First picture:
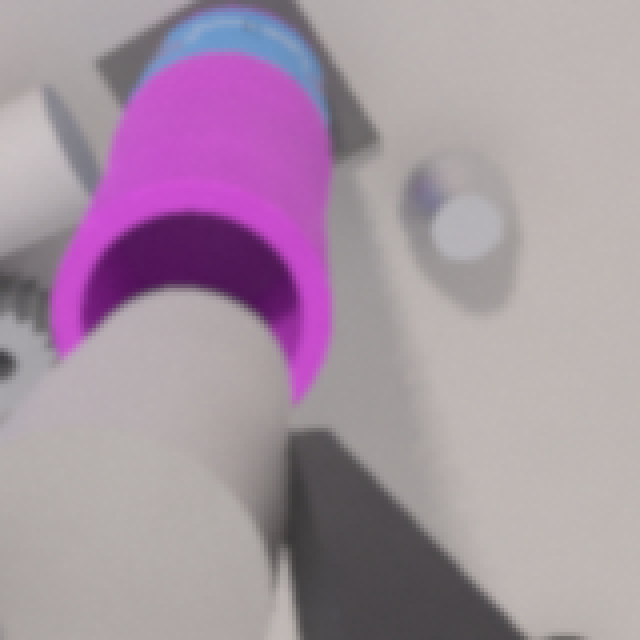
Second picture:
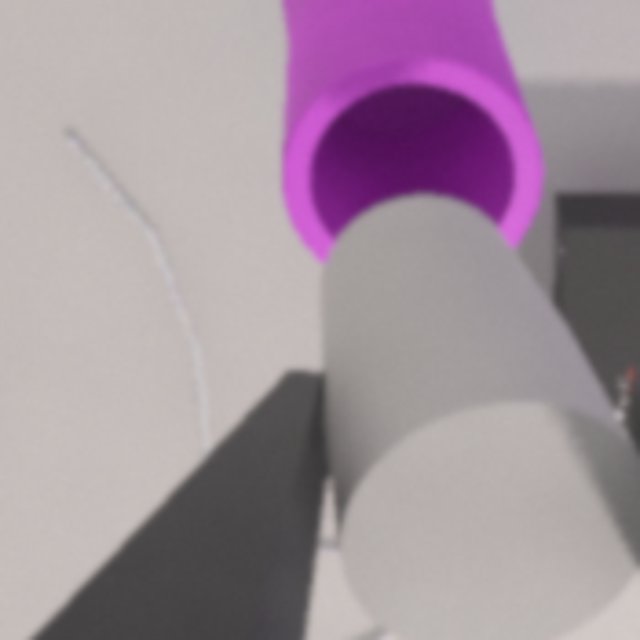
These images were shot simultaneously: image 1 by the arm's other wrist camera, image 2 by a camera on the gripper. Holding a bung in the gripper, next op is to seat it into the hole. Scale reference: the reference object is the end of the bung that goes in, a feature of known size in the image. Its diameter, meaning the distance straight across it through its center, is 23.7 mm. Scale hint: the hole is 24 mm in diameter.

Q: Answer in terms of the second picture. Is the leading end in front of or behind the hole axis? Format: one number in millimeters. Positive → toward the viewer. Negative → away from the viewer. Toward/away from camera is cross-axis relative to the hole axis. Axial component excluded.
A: -0.5
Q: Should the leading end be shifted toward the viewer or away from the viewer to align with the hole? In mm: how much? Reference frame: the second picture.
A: toward, 0.5 mm
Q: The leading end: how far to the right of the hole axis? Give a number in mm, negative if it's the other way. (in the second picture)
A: -1.0
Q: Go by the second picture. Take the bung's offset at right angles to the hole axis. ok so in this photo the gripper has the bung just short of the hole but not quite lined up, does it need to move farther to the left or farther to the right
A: farther to the right
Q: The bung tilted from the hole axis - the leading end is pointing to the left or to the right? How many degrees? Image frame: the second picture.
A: left, 5°
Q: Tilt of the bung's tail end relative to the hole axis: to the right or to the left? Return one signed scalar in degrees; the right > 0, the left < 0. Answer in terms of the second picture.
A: 5
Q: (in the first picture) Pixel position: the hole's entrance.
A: [191, 318]
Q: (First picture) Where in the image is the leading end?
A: [185, 390]
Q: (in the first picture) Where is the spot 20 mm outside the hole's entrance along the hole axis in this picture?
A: [179, 380]
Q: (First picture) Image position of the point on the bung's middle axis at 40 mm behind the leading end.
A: [103, 572]
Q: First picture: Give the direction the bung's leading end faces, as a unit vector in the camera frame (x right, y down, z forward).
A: [0.18, -0.12, 0.98]
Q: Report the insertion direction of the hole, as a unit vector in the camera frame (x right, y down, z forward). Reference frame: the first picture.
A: [0.10, -0.12, 0.99]
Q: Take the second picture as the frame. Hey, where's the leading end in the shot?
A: [418, 284]
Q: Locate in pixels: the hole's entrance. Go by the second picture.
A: [412, 179]
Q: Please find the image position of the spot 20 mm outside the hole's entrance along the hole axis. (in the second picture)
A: [424, 258]
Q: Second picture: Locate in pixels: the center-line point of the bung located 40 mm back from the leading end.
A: [493, 516]
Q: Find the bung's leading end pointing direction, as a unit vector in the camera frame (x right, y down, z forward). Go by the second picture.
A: [-0.18, -0.29, 0.94]
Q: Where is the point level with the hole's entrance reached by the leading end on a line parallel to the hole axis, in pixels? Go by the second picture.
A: [404, 184]
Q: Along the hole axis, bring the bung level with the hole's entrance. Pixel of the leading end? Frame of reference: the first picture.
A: [199, 313]
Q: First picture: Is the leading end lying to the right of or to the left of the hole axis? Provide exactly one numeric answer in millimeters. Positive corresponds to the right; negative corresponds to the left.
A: 0.8
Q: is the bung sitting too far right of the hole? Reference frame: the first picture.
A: yes
